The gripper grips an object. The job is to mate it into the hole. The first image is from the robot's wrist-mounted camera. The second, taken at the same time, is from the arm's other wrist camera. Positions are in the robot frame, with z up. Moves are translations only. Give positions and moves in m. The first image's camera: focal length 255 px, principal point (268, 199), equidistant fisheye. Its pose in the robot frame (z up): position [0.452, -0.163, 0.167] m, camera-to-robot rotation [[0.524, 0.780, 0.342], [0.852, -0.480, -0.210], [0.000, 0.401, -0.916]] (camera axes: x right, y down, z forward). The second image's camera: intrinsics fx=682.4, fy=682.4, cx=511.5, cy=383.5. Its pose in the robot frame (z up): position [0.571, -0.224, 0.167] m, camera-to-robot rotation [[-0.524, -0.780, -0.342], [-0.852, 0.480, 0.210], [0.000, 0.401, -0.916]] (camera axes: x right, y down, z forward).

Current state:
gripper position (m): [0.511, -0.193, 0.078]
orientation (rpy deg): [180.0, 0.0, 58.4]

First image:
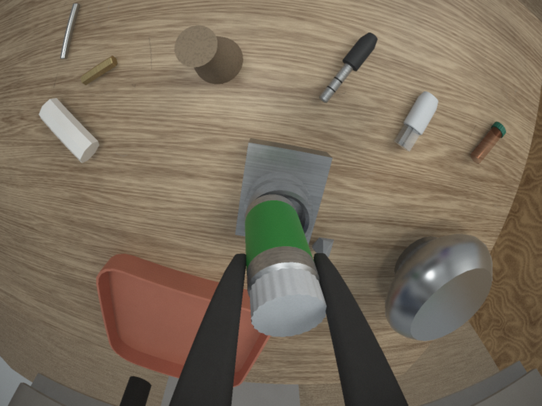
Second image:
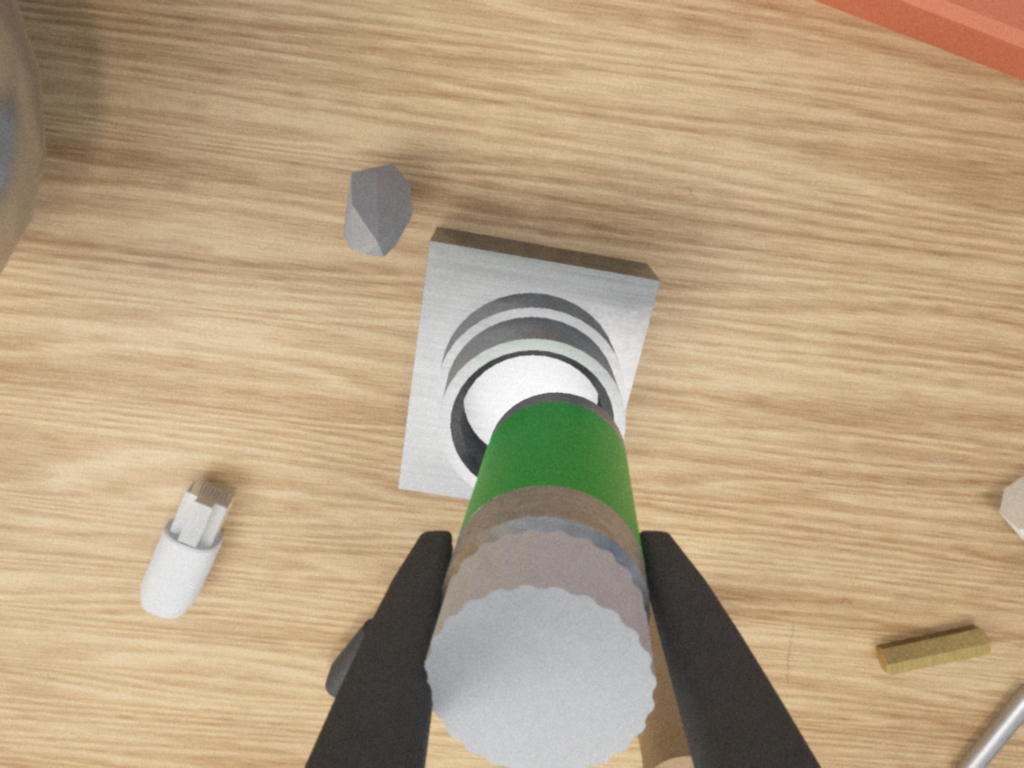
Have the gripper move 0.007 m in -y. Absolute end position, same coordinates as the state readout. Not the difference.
[0.511, -0.200, 0.078]
